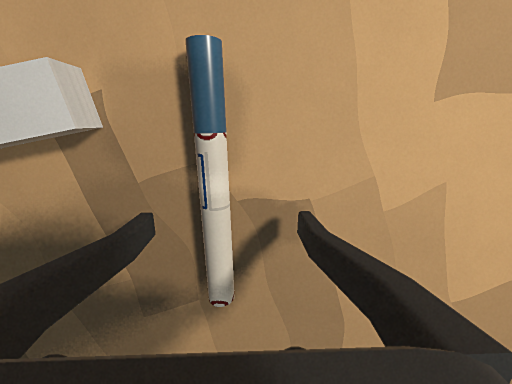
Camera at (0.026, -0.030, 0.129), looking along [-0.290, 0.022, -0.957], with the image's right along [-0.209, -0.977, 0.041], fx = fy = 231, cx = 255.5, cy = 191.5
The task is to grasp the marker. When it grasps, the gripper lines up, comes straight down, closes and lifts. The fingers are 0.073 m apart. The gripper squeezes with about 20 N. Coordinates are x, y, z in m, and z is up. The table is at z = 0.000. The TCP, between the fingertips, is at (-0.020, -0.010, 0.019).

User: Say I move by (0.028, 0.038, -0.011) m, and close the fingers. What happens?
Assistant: A finger hits the marker on the way in.

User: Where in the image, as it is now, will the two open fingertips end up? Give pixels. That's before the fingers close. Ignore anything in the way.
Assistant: (74, 182) and (215, 182)

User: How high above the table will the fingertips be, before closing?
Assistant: 0.008 m

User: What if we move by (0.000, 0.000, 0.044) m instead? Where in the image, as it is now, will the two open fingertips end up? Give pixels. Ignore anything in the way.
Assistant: (102, 282) and (326, 278)
